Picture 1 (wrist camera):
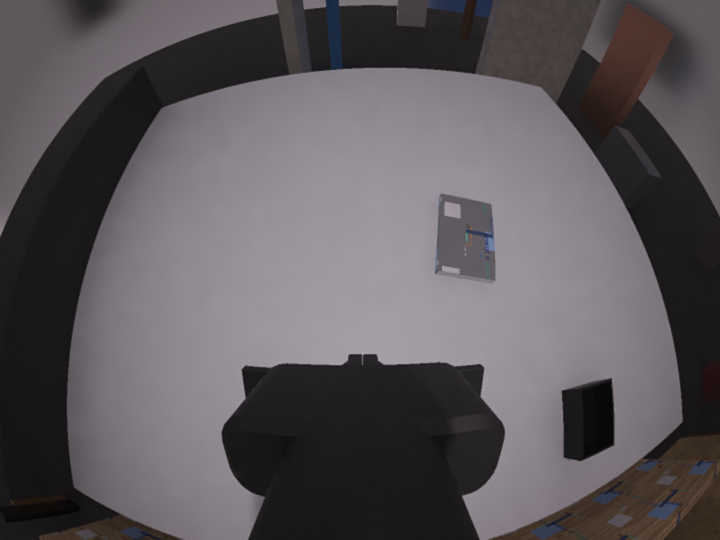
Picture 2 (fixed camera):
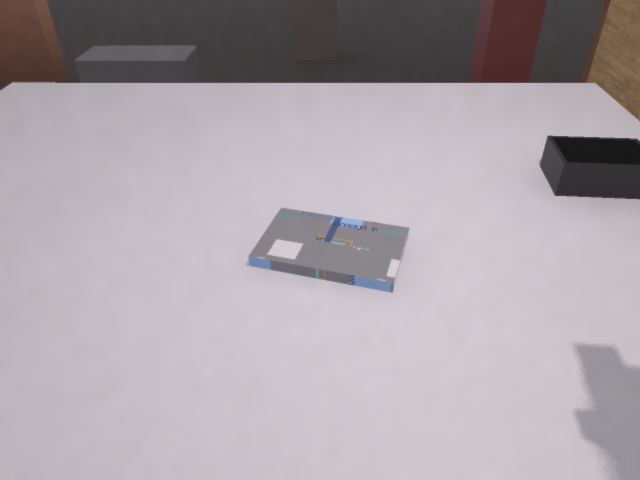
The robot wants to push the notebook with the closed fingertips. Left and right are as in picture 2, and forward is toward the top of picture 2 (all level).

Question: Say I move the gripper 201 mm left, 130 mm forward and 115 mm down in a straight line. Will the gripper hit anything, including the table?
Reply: No.
